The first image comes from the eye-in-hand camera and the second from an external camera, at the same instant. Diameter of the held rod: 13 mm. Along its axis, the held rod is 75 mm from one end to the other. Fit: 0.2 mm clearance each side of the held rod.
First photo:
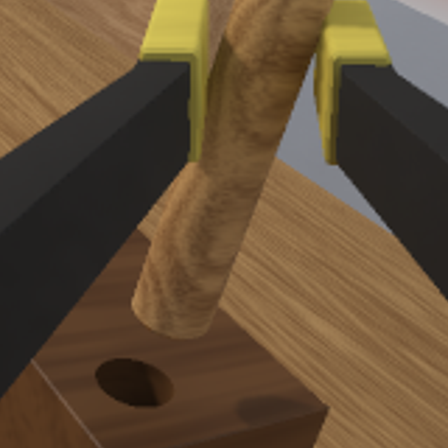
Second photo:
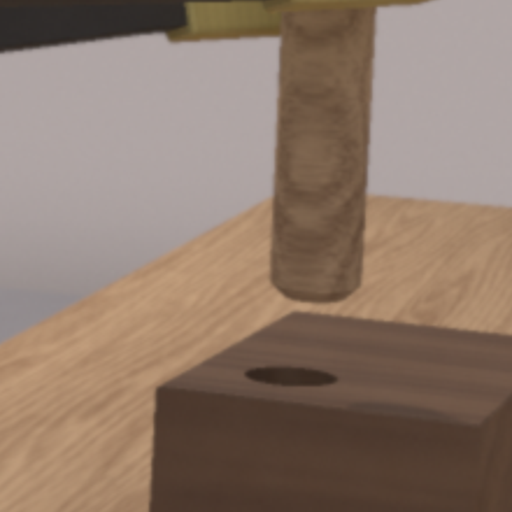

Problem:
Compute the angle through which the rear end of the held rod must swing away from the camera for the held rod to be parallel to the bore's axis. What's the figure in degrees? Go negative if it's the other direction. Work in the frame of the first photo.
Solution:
2.3

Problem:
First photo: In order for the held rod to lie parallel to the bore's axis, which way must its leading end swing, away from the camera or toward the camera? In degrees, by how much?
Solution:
Toward, 2.3°

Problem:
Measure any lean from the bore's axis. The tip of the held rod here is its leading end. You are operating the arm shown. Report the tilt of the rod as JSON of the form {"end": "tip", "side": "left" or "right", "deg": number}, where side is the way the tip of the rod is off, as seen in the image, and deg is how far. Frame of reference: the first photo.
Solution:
{"end": "tip", "side": "left", "deg": 2.4}

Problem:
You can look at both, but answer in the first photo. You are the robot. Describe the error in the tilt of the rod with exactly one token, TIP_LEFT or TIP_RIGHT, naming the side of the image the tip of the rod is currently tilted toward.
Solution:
TIP_LEFT

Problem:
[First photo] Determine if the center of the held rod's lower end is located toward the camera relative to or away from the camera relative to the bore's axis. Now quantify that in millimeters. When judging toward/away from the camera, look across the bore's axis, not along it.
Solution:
Away, 1.7 mm

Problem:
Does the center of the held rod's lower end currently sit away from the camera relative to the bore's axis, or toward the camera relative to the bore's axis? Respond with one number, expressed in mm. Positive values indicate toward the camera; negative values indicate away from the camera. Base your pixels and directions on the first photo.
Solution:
-1.7
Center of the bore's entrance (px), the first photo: [135, 382]
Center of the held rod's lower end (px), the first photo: [167, 322]
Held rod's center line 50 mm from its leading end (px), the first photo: [270, 39]
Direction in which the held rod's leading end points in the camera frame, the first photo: [-0.32, 0.90, 0.30]
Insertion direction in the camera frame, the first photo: [-0.28, 0.92, 0.26]
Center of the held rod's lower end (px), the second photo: [314, 295]
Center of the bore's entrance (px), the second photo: [291, 376]
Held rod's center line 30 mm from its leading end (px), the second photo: [325, 83]
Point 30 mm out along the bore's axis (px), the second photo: [303, 165]
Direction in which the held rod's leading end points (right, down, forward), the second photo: [-0.05, 0.98, 0.21]
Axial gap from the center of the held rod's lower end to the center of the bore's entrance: 11.9 mm
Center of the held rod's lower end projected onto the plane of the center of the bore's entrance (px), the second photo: [309, 379]
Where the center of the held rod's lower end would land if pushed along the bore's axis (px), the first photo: [149, 380]

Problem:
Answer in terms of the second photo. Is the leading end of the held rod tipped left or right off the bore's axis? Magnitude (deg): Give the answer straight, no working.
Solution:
Right, 0.7°
